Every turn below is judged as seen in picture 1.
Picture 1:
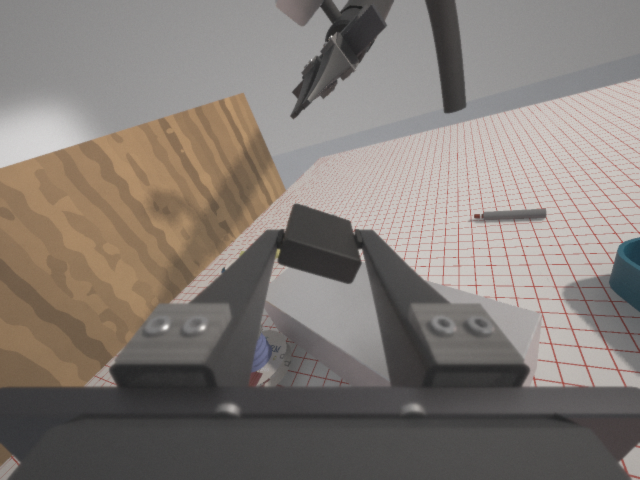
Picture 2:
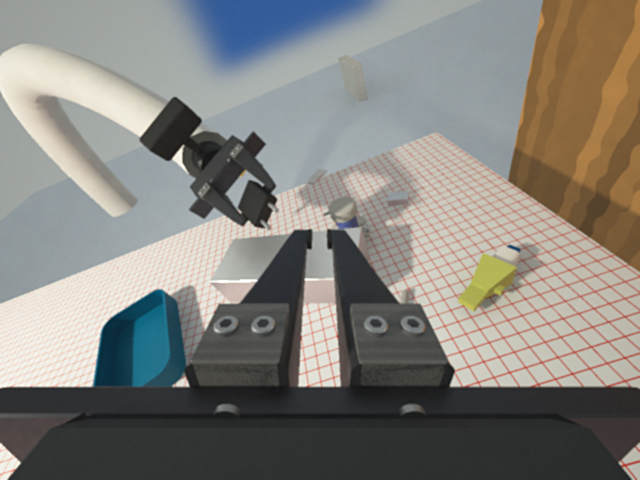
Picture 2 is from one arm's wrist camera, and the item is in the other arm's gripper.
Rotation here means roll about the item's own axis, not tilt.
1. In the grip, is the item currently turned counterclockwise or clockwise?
Clockwise
